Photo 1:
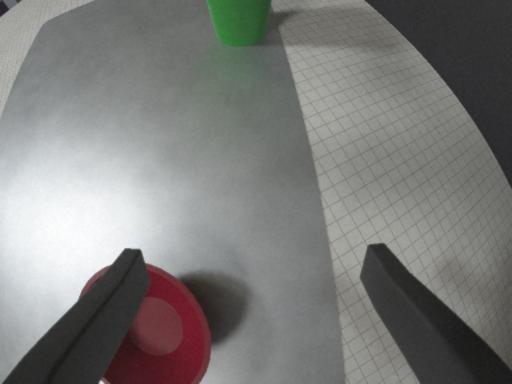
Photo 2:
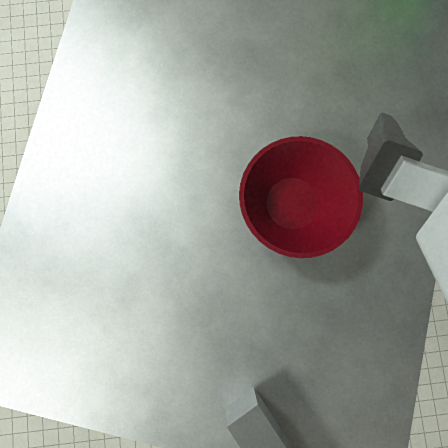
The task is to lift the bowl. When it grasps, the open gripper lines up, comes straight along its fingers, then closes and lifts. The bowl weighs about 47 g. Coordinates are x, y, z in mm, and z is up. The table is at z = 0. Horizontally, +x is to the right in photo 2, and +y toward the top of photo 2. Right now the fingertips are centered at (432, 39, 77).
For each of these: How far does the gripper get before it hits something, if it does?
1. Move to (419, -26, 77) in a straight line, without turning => All the way
